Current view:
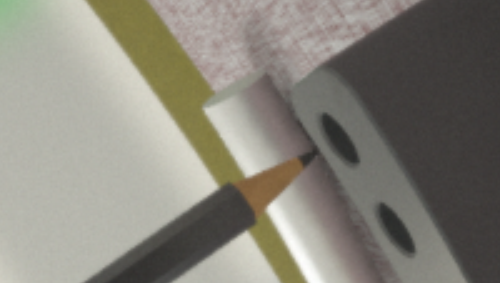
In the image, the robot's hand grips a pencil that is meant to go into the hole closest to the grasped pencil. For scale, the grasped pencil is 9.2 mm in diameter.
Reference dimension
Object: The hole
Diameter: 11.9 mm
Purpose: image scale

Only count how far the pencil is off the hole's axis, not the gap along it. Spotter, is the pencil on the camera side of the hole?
Yes
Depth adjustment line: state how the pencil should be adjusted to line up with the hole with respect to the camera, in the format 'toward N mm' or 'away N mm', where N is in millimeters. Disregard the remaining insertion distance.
away 5.8 mm
